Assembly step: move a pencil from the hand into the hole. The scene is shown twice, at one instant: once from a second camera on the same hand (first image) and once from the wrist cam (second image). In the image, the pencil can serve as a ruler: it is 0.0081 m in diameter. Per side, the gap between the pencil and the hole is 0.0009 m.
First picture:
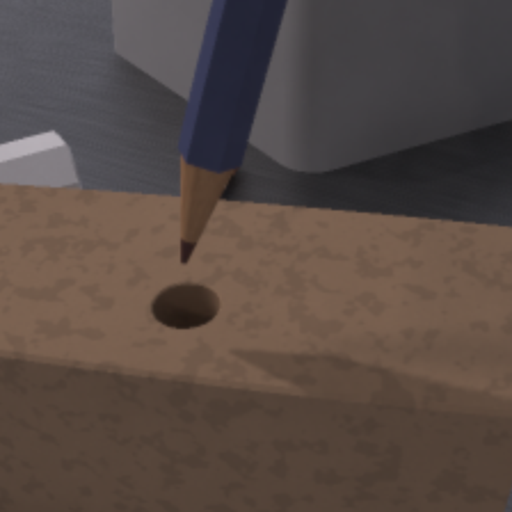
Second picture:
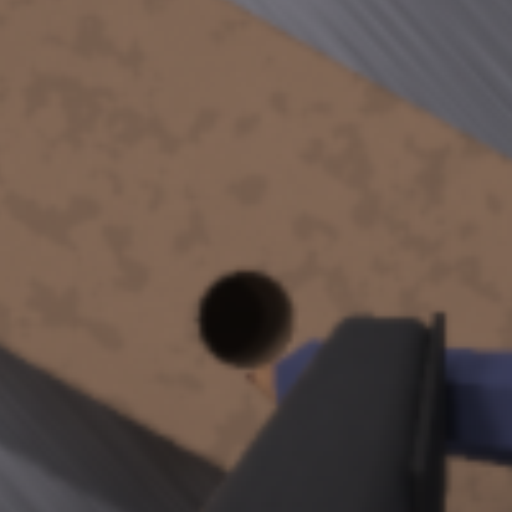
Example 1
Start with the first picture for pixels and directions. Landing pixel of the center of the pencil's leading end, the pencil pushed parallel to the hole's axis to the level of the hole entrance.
(191, 328)
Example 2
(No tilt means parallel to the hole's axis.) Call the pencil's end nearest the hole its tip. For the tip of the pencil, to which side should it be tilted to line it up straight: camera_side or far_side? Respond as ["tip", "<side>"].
["tip", "far_side"]
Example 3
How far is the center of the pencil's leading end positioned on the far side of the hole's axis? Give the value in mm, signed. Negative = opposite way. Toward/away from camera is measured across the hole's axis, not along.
-5.3
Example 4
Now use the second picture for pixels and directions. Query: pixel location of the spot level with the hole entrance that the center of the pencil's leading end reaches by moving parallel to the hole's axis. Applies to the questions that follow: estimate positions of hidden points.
(242, 372)
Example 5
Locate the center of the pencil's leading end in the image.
(250, 377)
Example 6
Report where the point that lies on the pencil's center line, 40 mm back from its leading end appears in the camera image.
(435, 400)
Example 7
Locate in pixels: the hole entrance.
(247, 320)
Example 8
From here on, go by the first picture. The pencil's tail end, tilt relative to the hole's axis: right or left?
Right
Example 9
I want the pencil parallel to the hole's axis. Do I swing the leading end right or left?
Right
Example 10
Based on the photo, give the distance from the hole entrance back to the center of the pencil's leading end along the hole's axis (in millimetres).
11.7 mm
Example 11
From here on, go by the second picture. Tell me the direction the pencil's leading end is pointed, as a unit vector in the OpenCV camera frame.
[-0.48, 0.14, 0.87]
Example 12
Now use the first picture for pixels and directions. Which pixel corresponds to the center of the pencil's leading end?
(183, 262)
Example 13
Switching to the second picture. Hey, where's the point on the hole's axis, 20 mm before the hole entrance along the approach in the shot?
(262, 322)
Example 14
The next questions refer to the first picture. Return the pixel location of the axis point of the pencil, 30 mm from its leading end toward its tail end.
(237, 47)
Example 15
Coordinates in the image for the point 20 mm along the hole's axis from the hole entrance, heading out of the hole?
(173, 187)
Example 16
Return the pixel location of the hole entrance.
(186, 304)
